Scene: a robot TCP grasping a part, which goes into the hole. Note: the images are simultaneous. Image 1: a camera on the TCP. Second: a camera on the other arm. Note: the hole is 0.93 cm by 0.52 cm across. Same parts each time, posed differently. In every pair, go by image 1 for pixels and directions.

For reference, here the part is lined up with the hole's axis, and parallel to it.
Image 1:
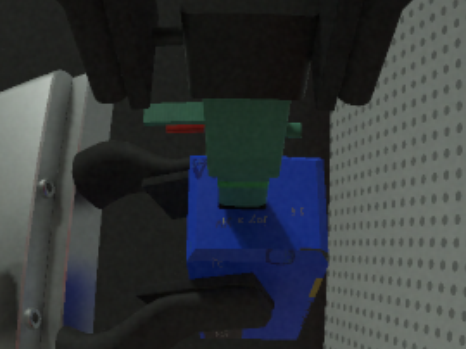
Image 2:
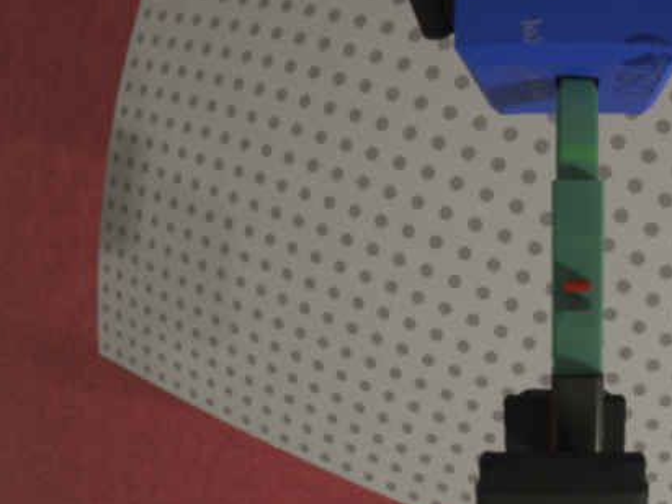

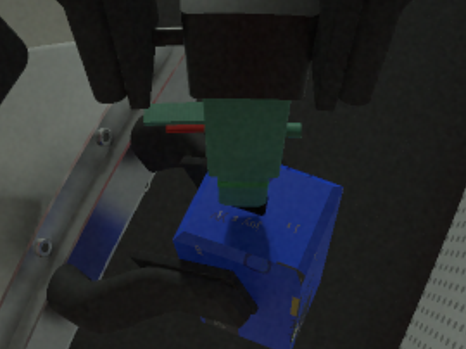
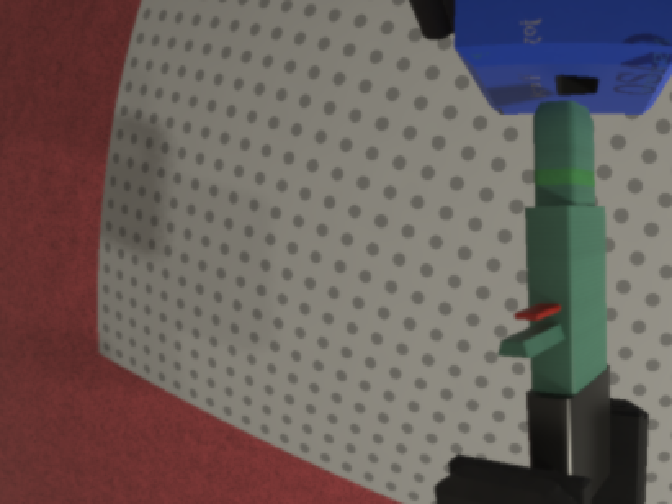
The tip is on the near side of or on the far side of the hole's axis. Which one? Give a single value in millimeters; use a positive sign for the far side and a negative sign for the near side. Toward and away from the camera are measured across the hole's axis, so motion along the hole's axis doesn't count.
-1.2
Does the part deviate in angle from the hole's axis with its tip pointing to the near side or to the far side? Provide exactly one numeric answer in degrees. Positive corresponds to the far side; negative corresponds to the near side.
0
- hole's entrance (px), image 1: (246, 199)
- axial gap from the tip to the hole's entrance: 2.7 mm

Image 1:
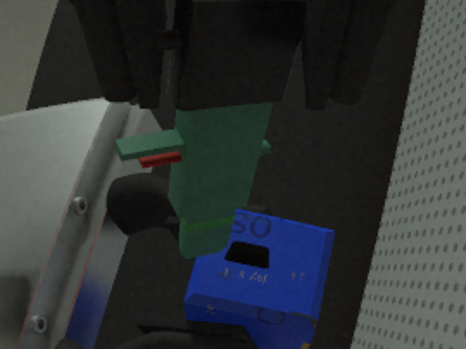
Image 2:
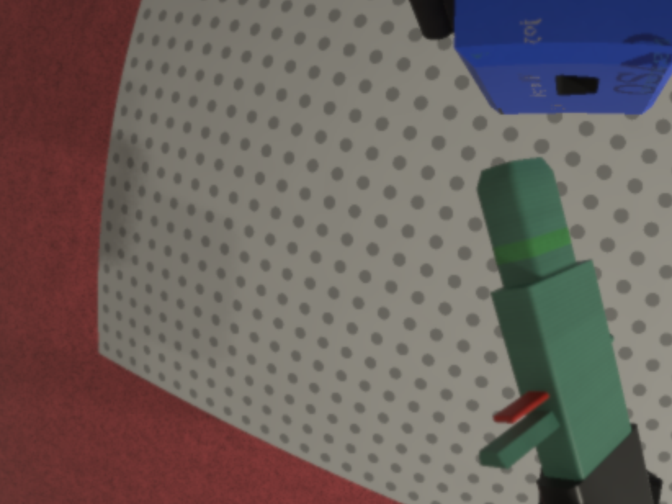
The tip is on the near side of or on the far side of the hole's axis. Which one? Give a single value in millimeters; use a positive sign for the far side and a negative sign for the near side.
-4.9
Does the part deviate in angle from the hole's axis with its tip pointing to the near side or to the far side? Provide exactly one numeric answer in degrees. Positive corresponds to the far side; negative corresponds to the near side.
-13
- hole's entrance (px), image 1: (248, 254)
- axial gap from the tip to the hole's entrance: 11.1 mm

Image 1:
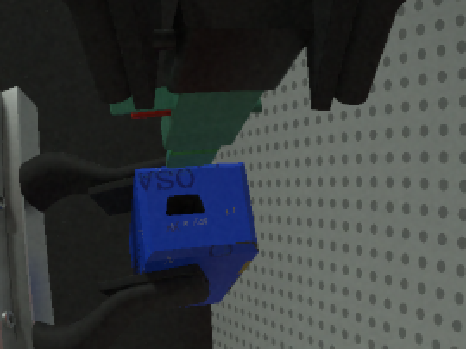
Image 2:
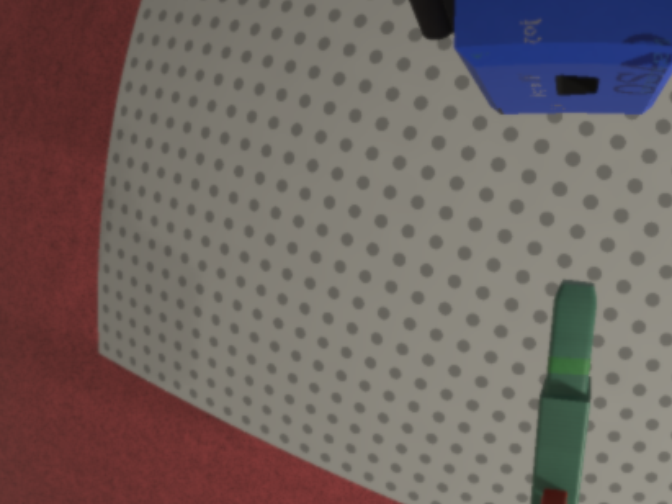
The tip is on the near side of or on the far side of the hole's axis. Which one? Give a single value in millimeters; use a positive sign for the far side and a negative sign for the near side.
-0.8
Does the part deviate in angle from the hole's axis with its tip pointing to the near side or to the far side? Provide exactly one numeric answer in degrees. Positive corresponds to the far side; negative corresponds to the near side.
5
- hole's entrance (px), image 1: (184, 204)
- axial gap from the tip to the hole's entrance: 24.6 mm
